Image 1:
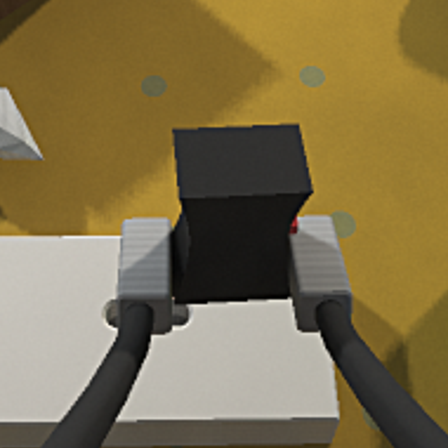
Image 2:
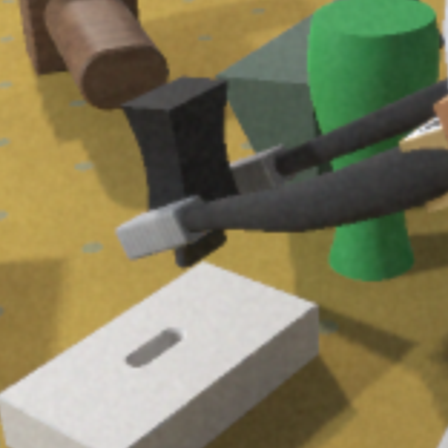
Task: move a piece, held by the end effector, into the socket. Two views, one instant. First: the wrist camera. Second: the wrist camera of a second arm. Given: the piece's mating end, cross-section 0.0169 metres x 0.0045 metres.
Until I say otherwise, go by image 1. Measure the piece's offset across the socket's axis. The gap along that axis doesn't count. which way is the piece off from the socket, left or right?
right
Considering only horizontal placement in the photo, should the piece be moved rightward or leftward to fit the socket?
It should be moved leftward.
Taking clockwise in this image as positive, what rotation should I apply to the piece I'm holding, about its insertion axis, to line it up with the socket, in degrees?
+4°
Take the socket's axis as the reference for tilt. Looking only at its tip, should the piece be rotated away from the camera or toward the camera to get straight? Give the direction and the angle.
Away from the camera, 7°
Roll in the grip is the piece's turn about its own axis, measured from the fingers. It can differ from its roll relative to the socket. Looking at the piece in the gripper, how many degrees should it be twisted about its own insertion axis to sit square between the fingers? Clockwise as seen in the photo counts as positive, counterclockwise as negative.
4°
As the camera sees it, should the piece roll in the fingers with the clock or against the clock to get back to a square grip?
with the clock
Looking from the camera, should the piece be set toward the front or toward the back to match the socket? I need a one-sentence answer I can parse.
It should be set toward the back.
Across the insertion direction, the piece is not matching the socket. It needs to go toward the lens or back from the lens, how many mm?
Back from the lens, 3 mm.
